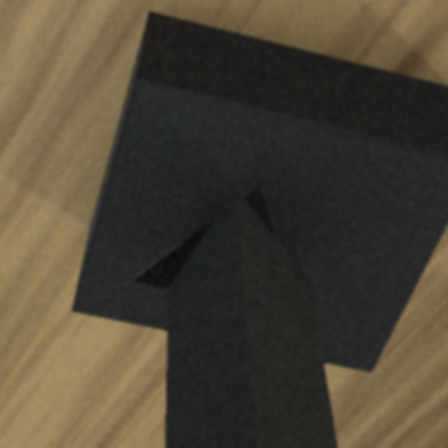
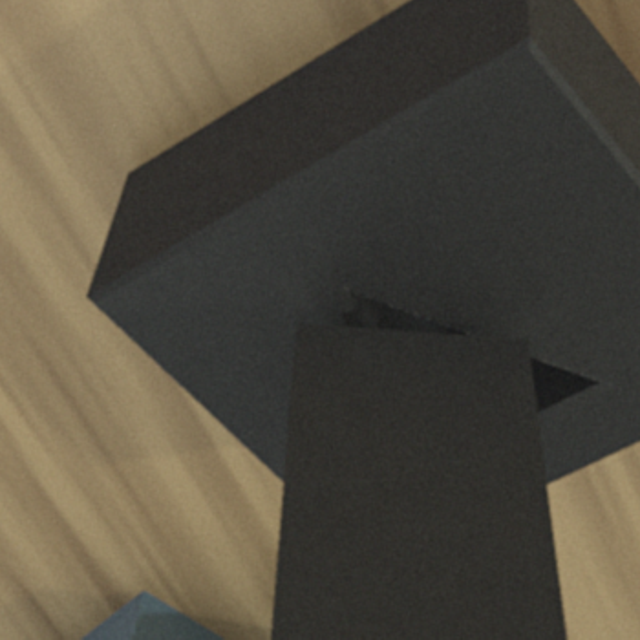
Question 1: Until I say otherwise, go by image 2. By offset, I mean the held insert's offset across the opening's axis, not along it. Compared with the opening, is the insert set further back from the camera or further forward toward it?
Further forward

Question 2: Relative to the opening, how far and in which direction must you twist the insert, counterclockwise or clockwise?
Twist it 18° clockwise.

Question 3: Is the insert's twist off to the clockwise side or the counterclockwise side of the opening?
counterclockwise

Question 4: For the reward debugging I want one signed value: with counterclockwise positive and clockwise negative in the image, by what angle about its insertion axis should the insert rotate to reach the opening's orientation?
-18°

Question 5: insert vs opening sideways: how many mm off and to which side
3.9 mm, left

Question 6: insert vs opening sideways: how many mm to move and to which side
3.9 mm, right

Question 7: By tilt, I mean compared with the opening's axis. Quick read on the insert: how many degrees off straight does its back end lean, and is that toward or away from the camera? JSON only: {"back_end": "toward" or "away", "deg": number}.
{"back_end": "toward", "deg": 2}

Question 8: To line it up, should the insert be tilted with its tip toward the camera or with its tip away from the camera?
Tilt it 2° with its tip toward the camera.

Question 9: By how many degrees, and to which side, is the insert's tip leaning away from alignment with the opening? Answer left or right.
3 degrees, left
